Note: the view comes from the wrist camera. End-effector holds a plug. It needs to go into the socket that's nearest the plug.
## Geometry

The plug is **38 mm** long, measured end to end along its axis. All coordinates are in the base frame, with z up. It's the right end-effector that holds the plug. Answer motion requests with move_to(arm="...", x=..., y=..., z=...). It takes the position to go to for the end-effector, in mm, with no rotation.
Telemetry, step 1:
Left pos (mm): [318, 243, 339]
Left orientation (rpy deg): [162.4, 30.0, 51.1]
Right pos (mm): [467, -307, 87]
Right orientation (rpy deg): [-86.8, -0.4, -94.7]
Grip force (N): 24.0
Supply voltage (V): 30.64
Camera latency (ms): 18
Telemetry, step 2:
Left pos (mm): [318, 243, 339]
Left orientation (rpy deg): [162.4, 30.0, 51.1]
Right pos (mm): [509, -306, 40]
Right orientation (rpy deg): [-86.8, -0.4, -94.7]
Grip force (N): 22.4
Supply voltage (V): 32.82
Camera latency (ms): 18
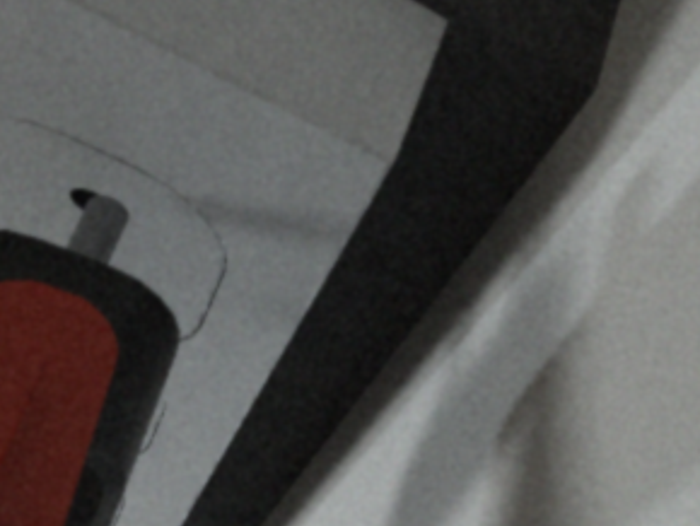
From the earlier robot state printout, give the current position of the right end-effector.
[509, -306, 40]
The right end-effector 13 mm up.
move_to(arm="right", x=509, y=-306, z=53)
